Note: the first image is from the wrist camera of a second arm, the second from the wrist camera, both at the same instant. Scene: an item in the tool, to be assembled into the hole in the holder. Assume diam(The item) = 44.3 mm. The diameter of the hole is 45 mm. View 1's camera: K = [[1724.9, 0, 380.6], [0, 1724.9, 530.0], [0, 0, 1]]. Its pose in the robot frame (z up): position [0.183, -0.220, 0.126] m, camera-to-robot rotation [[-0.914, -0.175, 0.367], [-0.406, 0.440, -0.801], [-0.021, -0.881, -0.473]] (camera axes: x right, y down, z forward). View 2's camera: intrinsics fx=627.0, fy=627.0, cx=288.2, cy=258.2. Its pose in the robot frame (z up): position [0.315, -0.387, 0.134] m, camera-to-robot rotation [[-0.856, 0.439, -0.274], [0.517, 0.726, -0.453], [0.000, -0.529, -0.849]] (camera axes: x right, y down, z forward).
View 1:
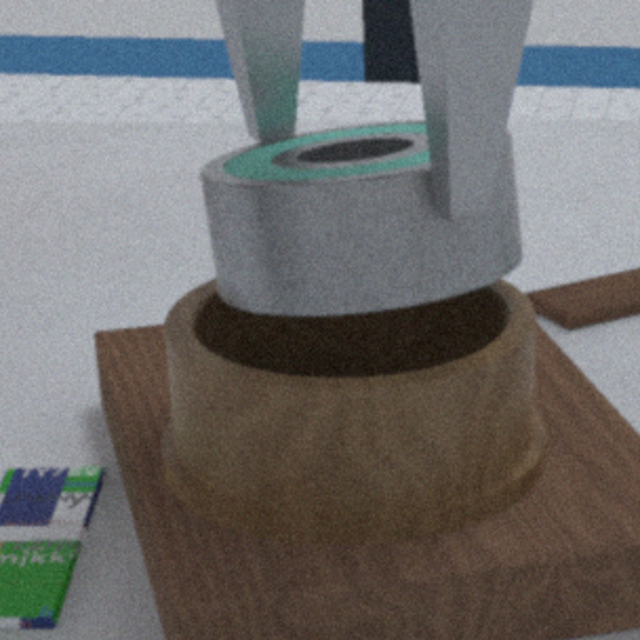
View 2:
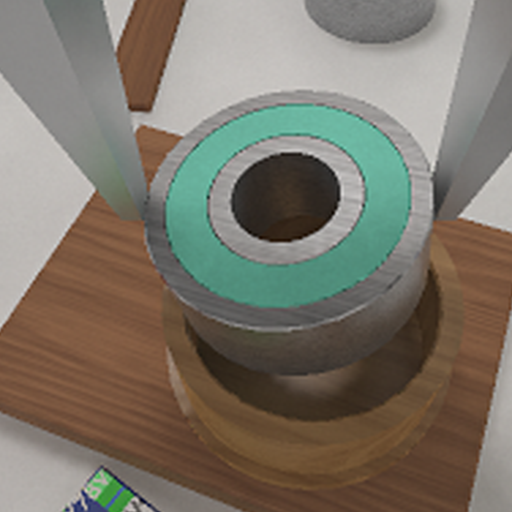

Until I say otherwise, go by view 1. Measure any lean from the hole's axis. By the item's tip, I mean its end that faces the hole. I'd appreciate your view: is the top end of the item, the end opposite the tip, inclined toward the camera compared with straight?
No
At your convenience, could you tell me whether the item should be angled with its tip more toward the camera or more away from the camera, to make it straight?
Away
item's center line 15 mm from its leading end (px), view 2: (287, 205)
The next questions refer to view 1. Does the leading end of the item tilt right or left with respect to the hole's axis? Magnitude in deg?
right, 5°
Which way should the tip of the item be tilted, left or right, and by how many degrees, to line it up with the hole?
Left, 5 degrees
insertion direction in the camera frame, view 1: [0.02, 0.88, 0.47]
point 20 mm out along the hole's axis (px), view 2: (316, 230)
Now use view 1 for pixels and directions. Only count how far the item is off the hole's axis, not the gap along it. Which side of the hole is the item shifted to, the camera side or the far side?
The far side, 4.8 mm.
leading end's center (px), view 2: (299, 255)
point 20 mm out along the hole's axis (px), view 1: (345, 178)
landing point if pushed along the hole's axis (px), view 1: (370, 302)
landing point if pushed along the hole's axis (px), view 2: (299, 268)
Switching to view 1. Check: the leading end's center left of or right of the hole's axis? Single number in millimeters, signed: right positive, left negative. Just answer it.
3.1
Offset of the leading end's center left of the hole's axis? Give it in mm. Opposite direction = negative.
-3.1
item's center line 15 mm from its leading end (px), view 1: (357, 168)
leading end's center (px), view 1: (370, 271)
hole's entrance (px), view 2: (312, 294)
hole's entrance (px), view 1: (350, 314)
